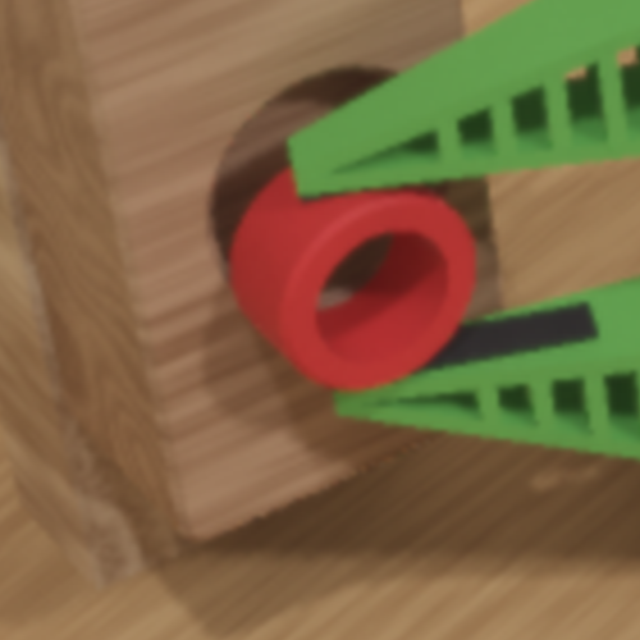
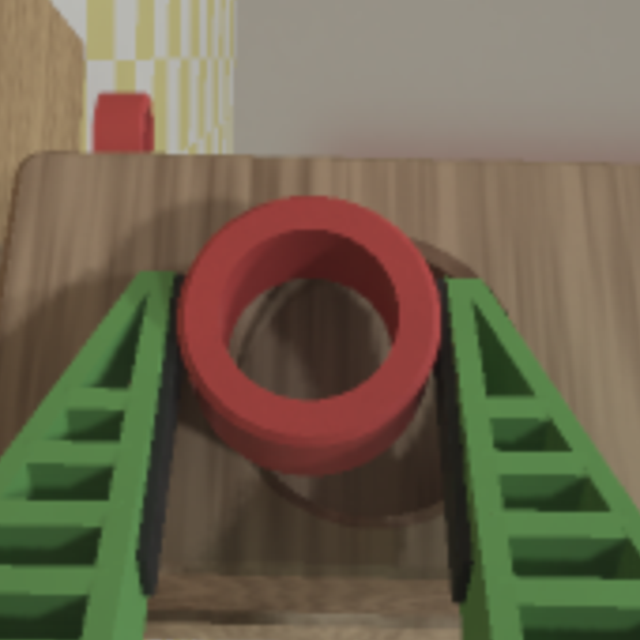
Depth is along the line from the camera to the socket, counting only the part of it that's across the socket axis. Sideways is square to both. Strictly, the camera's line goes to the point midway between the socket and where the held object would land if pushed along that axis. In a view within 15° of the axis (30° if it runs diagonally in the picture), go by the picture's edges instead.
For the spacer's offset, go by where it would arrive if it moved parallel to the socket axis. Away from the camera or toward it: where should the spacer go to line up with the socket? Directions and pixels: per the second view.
Toward it
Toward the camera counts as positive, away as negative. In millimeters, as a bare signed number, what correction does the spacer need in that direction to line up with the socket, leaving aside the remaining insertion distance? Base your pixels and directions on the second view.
1
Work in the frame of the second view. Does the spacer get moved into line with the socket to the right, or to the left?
right
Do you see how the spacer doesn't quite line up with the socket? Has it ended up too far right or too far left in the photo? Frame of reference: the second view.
It's ended up too far left.
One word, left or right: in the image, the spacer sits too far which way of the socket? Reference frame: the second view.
left
